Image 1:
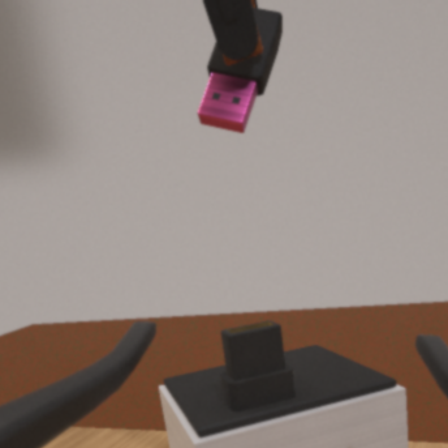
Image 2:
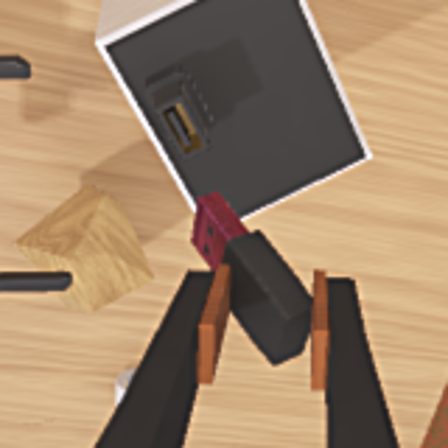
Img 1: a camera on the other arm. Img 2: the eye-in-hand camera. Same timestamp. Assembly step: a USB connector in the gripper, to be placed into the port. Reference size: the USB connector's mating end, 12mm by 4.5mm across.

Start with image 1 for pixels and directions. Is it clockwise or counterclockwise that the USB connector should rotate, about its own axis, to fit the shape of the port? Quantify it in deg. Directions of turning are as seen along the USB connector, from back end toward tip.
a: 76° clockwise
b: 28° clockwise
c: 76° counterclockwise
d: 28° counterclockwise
d
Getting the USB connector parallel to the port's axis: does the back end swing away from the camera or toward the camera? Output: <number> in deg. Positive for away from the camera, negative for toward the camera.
-25
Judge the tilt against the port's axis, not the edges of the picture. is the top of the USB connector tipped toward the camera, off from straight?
no
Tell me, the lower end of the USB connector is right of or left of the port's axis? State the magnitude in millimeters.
Left, 1.0 mm
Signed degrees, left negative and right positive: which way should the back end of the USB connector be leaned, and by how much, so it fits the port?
-25°
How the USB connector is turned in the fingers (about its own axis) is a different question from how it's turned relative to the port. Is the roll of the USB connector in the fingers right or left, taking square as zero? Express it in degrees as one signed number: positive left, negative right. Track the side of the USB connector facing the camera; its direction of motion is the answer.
12
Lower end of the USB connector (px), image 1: (220, 124)
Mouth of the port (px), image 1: (250, 327)
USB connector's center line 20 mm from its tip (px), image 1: (244, 55)
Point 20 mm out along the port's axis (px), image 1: (241, 254)
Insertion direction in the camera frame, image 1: [0.13, 0.95, 0.27]
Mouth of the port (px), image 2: (182, 129)
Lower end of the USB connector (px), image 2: (203, 216)
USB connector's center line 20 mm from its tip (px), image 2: (260, 291)
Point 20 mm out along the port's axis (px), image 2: (187, 159)
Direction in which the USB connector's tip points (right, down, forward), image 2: [-0.56, -0.68, 0.48]
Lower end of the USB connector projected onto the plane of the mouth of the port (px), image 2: (188, 124)
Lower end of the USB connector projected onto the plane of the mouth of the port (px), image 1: (246, 326)
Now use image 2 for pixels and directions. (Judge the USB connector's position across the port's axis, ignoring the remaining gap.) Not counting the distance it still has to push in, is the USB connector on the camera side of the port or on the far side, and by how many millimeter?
On the camera side, 1.0 mm.
